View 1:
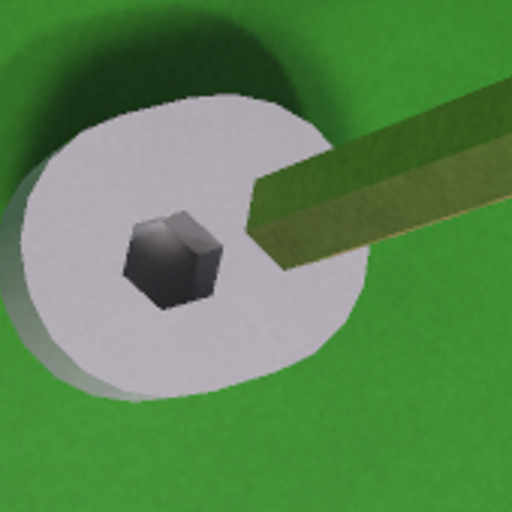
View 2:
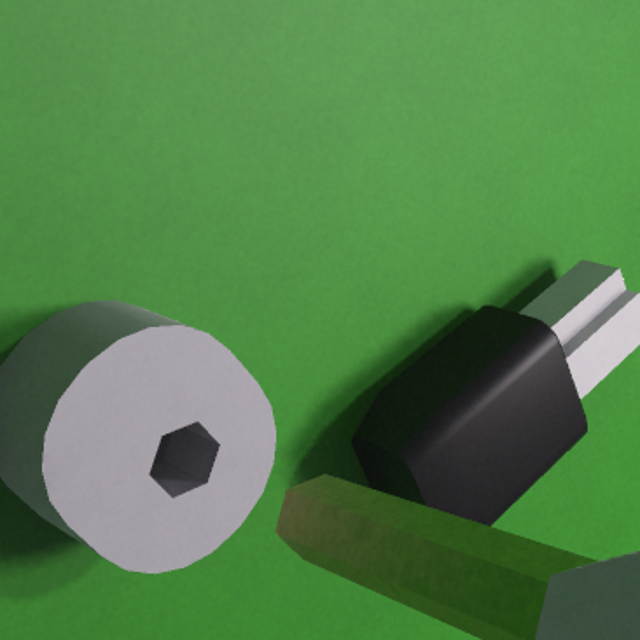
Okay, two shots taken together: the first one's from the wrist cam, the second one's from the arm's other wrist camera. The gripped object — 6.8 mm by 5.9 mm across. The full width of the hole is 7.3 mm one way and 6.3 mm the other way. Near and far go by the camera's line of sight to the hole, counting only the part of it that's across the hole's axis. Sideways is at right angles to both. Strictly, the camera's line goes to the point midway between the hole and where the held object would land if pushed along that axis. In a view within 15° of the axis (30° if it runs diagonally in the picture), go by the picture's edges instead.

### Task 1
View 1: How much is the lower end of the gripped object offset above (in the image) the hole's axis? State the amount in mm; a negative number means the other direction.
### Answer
0.9
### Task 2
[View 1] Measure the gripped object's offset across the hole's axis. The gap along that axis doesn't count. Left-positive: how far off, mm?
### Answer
-2.4 mm
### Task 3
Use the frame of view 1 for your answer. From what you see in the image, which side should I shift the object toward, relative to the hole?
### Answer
The left
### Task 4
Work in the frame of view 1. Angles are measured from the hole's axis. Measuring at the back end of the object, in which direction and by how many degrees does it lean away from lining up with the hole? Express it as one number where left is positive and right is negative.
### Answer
-13°
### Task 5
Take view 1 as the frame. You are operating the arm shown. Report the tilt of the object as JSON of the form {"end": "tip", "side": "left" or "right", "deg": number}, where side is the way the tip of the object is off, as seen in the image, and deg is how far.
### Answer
{"end": "tip", "side": "left", "deg": 13}
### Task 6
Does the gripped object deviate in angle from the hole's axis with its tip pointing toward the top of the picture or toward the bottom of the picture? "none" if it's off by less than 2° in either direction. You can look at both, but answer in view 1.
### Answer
Down
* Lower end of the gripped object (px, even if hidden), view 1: (289, 220)
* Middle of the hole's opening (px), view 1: (173, 260)
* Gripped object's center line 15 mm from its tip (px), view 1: (413, 175)
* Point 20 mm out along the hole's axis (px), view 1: (240, 235)
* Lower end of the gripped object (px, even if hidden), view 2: (311, 515)
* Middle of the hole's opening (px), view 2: (185, 459)
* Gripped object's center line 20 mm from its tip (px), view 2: (434, 562)
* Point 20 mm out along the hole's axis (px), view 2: (311, 524)
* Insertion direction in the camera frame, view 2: [-0.74, -0.13, 0.66]
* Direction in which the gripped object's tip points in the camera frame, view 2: [-0.61, 0.04, 0.79]
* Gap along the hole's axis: 22.5 mm
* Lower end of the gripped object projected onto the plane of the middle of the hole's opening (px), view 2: (168, 443)
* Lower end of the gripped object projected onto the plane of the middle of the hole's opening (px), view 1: (209, 249)
